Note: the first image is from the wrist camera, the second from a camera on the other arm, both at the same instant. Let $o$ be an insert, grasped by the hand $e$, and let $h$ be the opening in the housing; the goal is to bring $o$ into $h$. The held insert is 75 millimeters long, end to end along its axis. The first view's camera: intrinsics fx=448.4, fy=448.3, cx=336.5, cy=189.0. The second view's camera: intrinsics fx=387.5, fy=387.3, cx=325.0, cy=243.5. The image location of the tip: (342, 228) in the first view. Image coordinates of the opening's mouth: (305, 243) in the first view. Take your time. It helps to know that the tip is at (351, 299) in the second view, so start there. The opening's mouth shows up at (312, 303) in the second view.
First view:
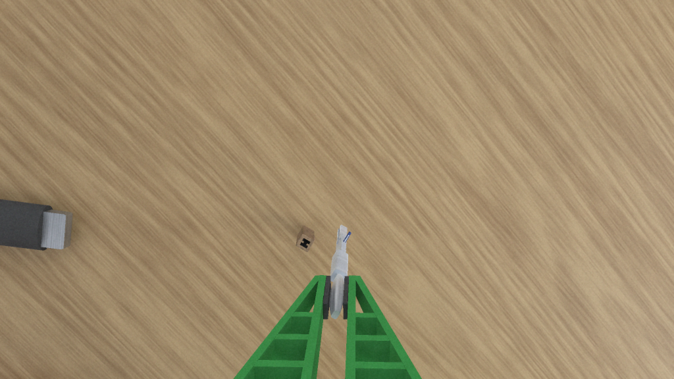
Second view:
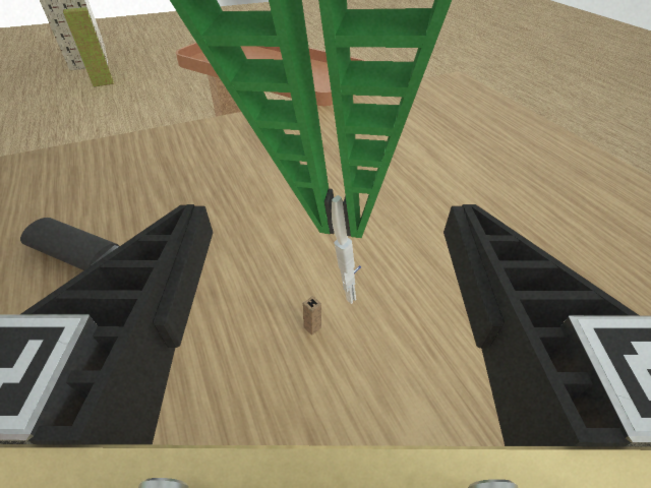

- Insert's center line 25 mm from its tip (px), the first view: (340, 250)
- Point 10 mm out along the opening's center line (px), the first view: (304, 248)
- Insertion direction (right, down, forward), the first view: [-0.05, -0.12, 0.99]
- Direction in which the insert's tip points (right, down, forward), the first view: [0.04, -0.30, 0.95]
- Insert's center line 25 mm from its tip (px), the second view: (347, 274)
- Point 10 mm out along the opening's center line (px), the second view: (312, 290)
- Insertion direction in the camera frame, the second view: [-0.02, 0.71, 0.70]
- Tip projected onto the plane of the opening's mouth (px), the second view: (351, 300)
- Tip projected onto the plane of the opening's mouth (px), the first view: (342, 228)
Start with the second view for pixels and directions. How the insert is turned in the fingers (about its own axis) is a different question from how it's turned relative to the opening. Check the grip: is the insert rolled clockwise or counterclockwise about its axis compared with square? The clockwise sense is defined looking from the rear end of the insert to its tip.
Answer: Clockwise
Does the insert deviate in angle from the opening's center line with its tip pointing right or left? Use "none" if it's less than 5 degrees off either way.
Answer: Right
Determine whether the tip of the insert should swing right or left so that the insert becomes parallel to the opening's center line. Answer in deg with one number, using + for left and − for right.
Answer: +8
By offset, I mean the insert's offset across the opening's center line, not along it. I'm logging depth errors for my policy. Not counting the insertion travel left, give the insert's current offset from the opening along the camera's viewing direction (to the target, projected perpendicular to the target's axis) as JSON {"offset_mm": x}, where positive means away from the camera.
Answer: {"offset_mm": 2.9}
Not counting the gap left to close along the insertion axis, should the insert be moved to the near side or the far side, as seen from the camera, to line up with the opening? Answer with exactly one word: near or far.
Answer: near
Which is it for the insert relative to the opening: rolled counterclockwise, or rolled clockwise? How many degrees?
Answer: Unclear from this view: probably between 7 degrees clockwise and 27 degrees counterclockwise. A closer look or another angle would help.
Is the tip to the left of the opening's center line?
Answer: No
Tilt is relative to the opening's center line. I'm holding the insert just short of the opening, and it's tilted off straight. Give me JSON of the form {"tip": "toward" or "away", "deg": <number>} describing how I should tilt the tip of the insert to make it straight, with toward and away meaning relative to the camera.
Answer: {"tip": "toward", "deg": 9}
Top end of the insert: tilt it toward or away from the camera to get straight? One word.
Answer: away
